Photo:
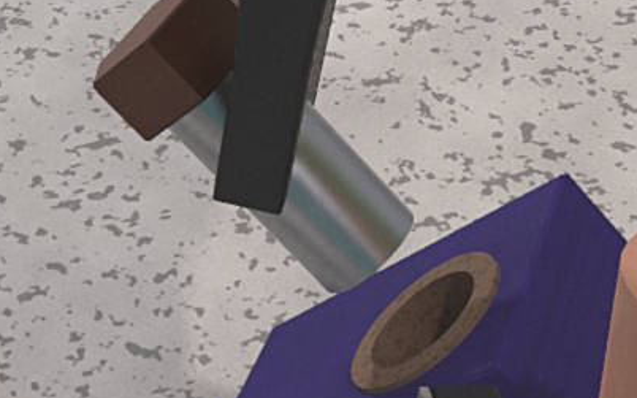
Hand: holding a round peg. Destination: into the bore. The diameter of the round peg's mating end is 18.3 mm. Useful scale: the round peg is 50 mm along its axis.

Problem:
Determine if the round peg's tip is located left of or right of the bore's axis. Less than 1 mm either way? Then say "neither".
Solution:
right

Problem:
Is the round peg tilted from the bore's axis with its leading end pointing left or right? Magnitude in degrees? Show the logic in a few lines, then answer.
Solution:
Leading end at x=369, y=251
50 mm back along its center line: x=150, y=22
If it were straight, that would be at x=150, y=21
The difference has a component of 0.8 px left
At about 6.75 px/mm, that's 0.8 / 6.75 = 0.1 mm
Its rear end leans asin(0.1 / 50) = 0° that way
Answer: 0°

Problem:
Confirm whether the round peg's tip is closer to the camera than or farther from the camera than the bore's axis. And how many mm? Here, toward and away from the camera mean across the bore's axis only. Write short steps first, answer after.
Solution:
Leading end at x=369, y=251, bore at x=421, y=319
Gap along the axis ≈ 13.2 mm
Pushed straight in, it lands at x=422, y=307
Its miss has a component of 7.8 px farther from the camera
Scale that way ≈ 2.33 px/mm
Offset = 7.8 / 2.33 = 3.3 mm
Answer: 3.3 mm farther
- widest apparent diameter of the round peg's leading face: 116 px
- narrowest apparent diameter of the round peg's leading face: 37 px
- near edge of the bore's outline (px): x=439, y=338
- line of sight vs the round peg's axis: 71°
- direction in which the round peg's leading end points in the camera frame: [0.69, 0.67, 0.28]
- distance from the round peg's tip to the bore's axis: 3.6 mm
